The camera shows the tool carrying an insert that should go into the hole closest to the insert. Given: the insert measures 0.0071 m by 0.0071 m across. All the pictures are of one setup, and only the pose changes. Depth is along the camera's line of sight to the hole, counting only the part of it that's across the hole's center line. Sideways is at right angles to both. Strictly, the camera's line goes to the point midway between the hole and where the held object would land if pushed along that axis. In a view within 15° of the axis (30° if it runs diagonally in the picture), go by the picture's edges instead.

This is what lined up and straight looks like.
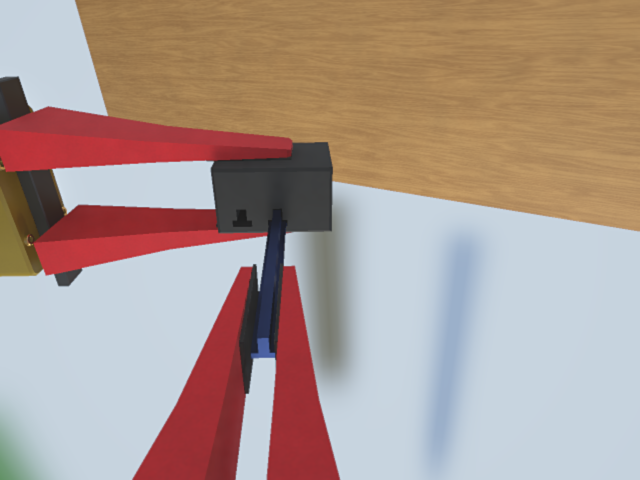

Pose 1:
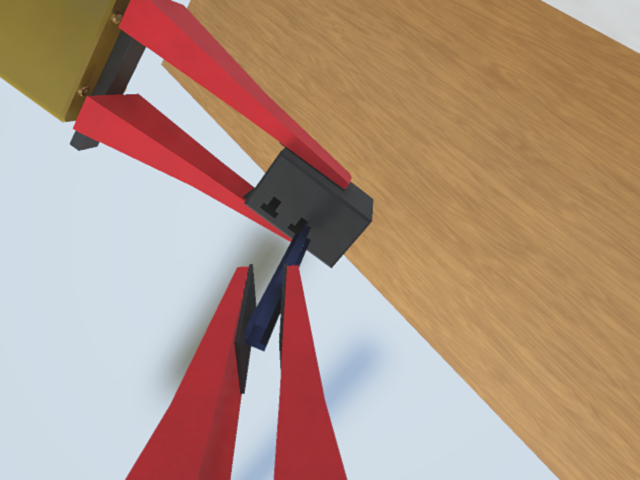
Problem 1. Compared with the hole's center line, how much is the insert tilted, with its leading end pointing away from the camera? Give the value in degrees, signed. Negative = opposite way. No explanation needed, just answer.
0
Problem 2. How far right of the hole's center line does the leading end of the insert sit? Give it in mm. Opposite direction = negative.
3
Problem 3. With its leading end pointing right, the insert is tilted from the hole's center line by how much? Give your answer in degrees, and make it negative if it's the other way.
0
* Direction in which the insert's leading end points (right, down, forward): [0.13, -0.36, 0.93]
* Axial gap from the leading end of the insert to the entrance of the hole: 5 mm

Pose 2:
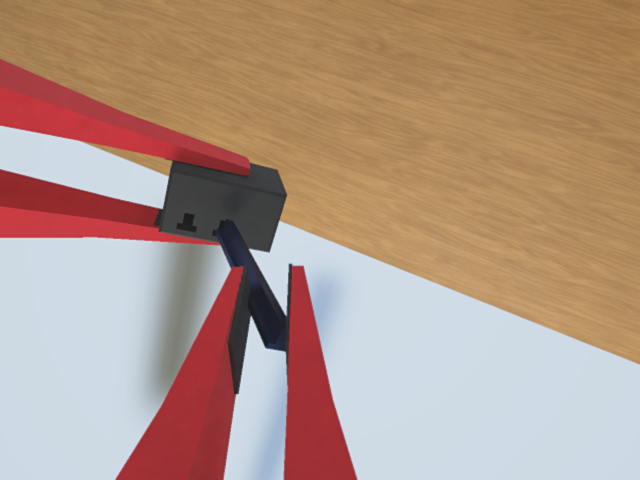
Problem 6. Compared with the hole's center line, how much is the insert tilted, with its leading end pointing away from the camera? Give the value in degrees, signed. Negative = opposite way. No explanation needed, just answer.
2
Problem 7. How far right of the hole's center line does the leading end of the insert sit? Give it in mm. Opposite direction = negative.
1
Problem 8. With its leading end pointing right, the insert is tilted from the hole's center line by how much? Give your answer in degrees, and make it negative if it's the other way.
-10
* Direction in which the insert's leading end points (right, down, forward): [-0.37, -0.40, 0.84]
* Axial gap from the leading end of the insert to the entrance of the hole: 7 mm

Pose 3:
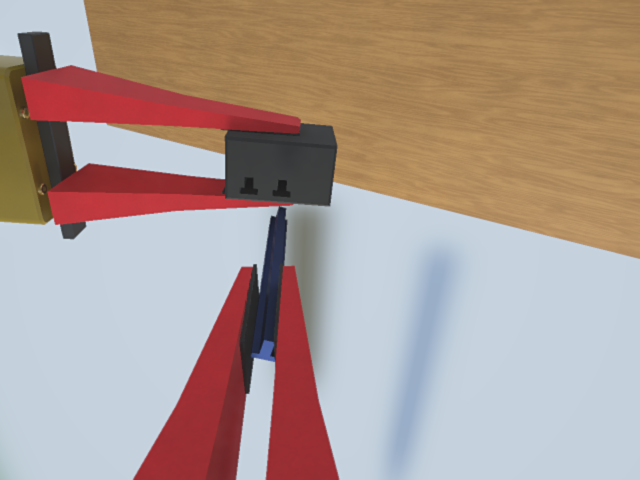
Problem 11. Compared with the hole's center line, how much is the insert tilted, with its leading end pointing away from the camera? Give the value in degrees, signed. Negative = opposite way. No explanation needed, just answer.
-2
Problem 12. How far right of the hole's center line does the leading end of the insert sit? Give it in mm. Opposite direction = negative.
0
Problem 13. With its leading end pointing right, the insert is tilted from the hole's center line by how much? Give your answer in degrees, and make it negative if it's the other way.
0
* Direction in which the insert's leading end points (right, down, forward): [-0.03, -0.51, 0.86]
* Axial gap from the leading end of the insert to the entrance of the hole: 19 mm

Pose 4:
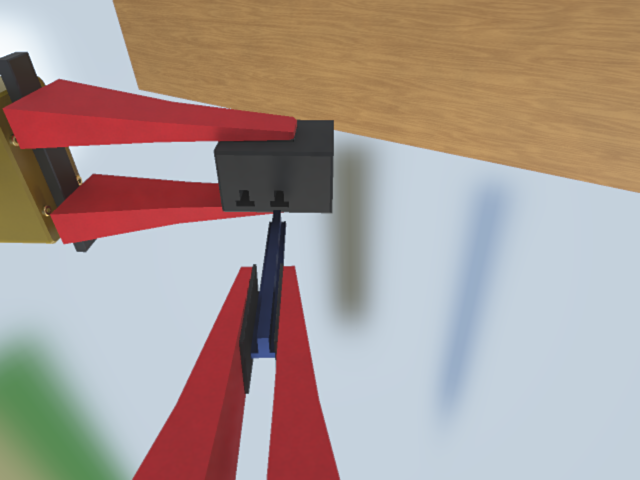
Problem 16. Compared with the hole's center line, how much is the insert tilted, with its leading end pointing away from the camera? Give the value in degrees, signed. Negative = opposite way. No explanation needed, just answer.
8
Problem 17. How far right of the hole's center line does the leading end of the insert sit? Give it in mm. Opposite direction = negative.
1
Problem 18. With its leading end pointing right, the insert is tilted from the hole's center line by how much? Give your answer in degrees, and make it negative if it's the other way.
-2
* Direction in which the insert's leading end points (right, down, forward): [-0.04, -0.48, 0.88]
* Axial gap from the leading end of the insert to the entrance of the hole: 8 mm

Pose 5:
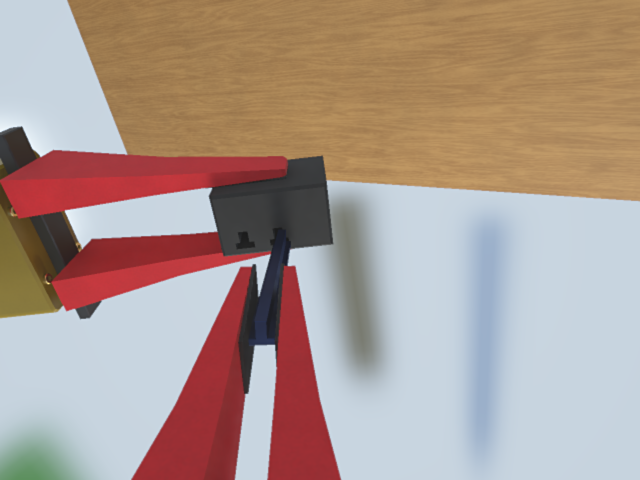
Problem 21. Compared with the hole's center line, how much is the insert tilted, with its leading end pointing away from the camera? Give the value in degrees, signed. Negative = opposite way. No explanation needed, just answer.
10
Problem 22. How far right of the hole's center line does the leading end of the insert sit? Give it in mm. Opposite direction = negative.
2
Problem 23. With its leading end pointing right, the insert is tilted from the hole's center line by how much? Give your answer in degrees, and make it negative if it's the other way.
3
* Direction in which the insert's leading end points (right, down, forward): [-0.01, -0.32, 0.95]
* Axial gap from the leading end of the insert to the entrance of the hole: 1 mm

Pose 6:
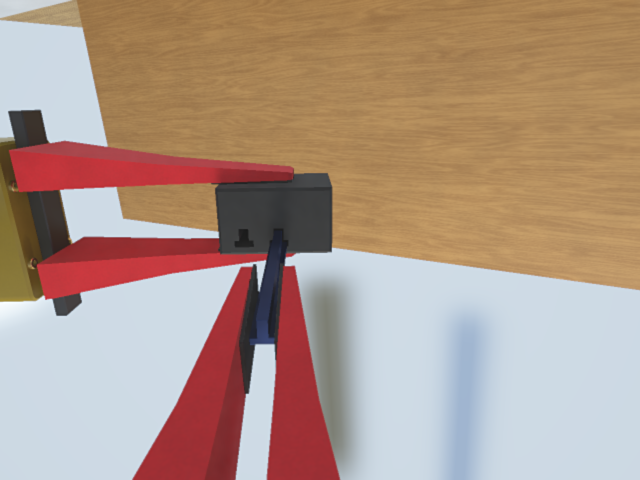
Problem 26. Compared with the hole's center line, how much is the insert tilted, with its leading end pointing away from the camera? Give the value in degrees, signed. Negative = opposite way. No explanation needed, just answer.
0
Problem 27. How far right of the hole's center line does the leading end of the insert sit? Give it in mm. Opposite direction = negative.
0
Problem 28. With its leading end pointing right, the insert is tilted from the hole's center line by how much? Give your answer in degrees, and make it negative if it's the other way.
0
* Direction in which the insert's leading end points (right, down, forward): [-0.04, -0.31, 0.95]
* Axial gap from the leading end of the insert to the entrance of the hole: 0 mm
